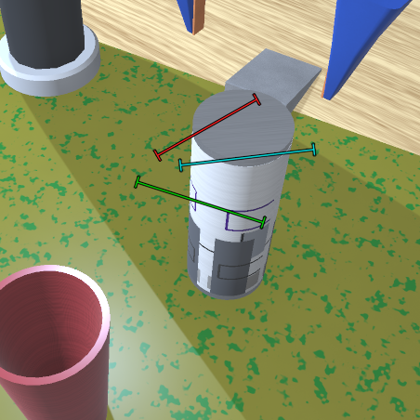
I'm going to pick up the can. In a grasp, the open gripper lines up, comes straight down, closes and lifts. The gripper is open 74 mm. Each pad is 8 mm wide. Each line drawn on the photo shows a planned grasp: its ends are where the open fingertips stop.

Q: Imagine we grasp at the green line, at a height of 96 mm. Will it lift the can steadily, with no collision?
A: No.
